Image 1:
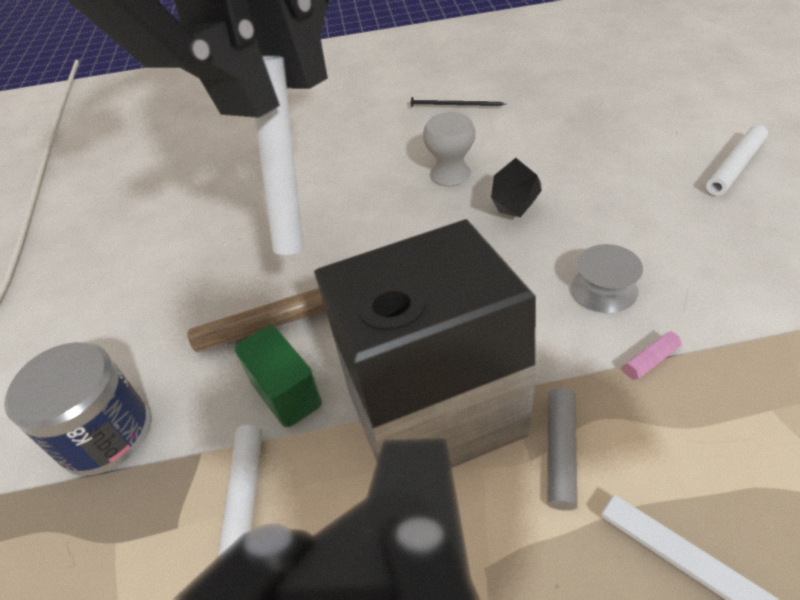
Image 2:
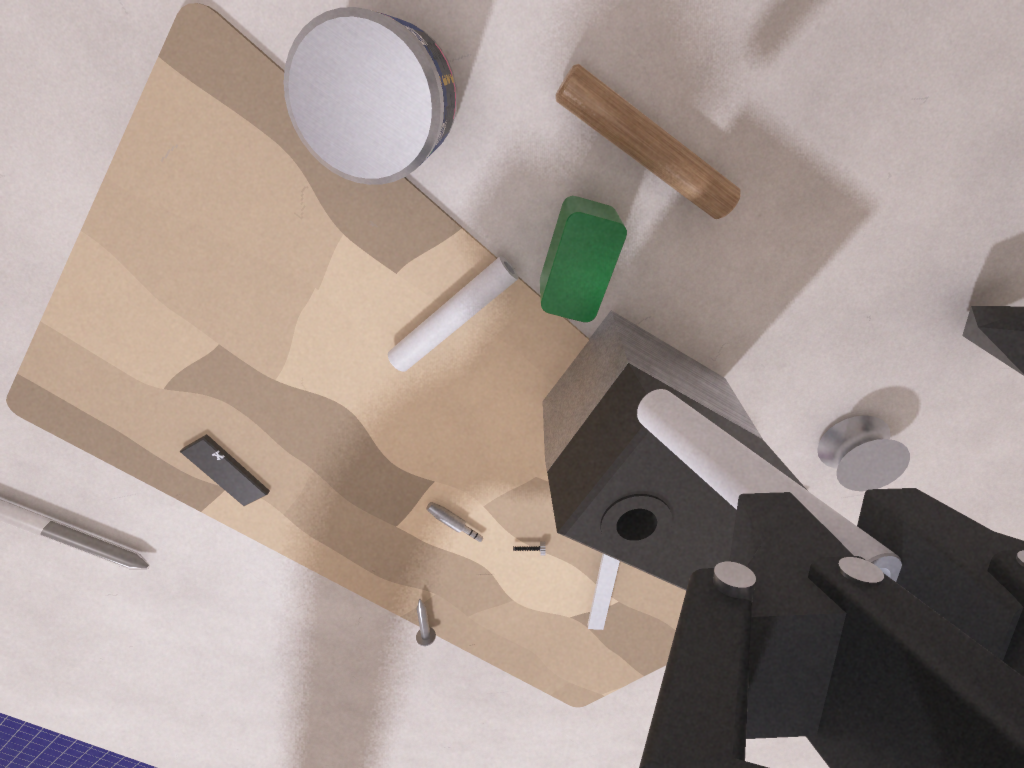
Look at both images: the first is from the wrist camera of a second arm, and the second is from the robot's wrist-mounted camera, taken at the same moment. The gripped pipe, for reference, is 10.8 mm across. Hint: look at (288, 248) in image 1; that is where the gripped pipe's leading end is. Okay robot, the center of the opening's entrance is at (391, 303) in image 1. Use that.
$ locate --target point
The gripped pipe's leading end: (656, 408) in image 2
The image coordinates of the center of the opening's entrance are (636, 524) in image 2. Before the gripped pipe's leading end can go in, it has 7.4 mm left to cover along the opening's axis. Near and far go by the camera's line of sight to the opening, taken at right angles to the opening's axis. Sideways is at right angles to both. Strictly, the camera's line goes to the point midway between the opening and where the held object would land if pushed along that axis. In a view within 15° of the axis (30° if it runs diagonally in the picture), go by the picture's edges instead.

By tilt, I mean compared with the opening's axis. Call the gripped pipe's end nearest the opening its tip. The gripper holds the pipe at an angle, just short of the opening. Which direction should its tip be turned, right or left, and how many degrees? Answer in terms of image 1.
Right, 9 degrees

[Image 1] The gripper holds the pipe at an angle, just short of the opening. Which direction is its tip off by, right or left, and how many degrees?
Left, 9 degrees

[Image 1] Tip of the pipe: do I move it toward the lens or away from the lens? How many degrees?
Away from the lens, 11°

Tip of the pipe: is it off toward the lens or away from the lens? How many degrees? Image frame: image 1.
Toward the lens, 11°

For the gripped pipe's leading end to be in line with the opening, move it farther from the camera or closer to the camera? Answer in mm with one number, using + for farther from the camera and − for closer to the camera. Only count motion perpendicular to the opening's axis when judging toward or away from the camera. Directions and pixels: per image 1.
-34.0

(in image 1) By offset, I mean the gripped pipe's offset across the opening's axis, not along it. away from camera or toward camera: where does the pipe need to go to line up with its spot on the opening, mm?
toward camera, 34.0 mm
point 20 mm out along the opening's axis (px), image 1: (381, 253)
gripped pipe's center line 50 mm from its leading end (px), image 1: (270, 99)
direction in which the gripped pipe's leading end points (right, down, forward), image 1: [0.02, 0.88, 0.48]
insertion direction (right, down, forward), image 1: [0.14, 0.74, 0.65]
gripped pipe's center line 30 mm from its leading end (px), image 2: (733, 470)
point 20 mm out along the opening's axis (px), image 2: (655, 575)
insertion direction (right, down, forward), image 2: [-0.04, -0.44, 0.90]
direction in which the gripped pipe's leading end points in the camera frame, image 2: [-0.27, -0.38, 0.89]
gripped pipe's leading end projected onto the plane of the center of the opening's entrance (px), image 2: (648, 395)
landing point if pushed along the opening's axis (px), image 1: (293, 265)

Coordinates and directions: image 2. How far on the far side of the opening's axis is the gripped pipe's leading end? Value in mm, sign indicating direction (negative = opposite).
-40.5

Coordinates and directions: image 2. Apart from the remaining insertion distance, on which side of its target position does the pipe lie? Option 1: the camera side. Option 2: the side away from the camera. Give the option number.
1

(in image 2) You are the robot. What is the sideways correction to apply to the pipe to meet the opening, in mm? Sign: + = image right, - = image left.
-17.9 mm

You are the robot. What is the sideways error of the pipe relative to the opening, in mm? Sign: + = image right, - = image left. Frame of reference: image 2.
+17.9 mm
